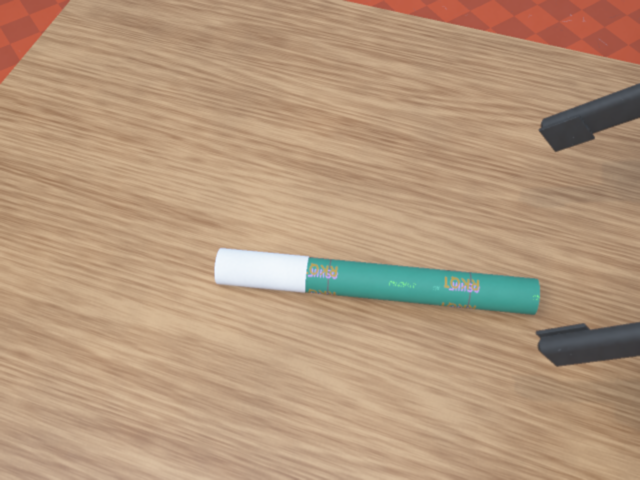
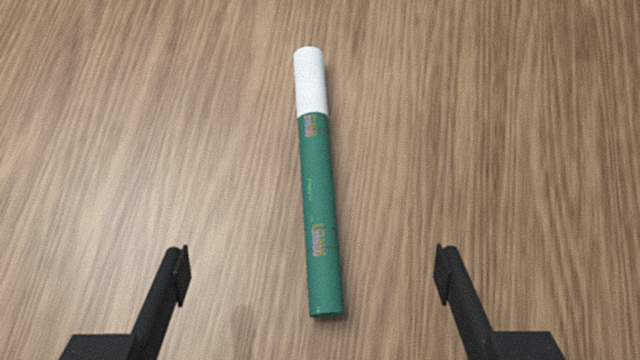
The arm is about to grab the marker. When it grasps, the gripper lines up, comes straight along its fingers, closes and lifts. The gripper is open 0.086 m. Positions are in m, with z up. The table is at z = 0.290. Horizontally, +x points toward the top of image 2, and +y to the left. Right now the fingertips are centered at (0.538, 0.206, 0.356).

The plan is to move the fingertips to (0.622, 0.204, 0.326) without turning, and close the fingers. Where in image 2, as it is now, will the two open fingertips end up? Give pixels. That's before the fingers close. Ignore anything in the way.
(227, 99) and (411, 99)

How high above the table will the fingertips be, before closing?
0.036 m

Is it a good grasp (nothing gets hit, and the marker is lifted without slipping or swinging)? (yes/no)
no
